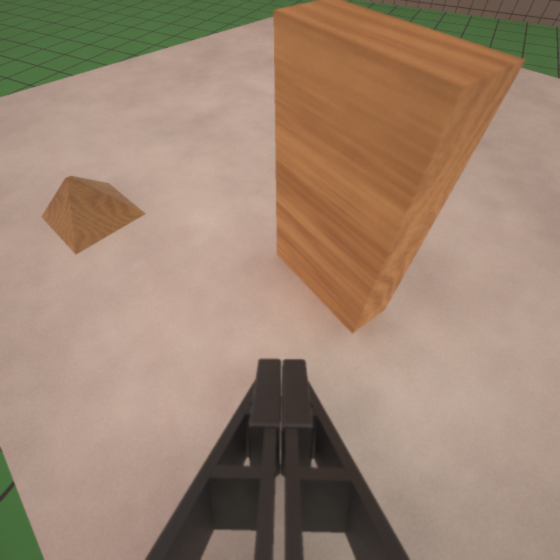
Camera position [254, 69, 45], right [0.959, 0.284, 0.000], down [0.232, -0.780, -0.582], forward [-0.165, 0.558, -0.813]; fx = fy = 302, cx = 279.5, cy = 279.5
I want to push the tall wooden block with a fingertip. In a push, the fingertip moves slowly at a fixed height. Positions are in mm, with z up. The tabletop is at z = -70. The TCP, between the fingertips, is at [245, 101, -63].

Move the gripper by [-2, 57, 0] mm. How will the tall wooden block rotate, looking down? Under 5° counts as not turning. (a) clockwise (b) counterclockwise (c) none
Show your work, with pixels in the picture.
The push goes from [281, 380] to [313, 259].
In the picture, it goes mostly up.
The center of mass is at [344, 201]. Projected to the push's height, it's at [329, 270].
The push's line passes left of the center of mass.
Pushing up, left of the center of mass, turns it clockwise.
Answer: a

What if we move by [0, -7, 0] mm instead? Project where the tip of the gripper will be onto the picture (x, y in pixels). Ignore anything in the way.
[275, 401]
